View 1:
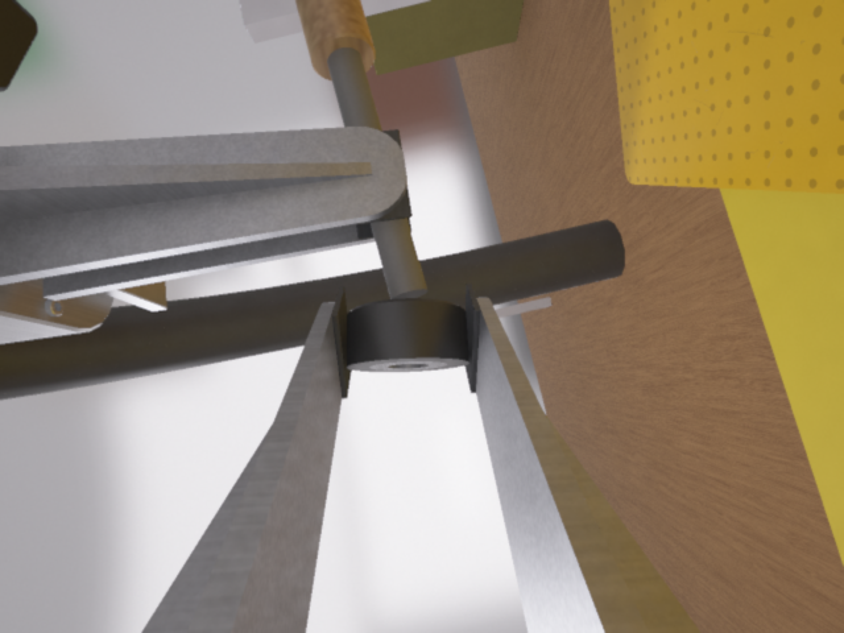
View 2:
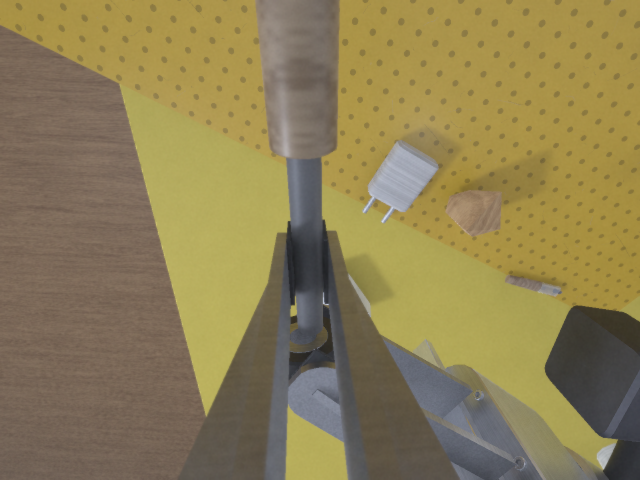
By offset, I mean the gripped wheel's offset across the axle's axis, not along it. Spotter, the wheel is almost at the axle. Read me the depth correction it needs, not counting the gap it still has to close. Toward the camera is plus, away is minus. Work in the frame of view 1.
+2.8 mm

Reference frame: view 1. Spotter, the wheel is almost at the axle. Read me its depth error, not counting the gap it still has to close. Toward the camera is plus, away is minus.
-2.8 mm

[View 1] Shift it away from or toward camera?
Toward

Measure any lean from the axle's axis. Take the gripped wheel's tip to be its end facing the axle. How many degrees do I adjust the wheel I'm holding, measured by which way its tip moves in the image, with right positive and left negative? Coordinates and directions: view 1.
-13°

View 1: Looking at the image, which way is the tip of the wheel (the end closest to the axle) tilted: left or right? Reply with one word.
right

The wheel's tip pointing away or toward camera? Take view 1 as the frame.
away

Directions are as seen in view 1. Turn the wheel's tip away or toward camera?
toward

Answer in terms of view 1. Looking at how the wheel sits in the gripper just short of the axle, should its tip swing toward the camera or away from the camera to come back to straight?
Its tip should swing 3° toward the camera.

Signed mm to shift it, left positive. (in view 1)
-1.7 mm
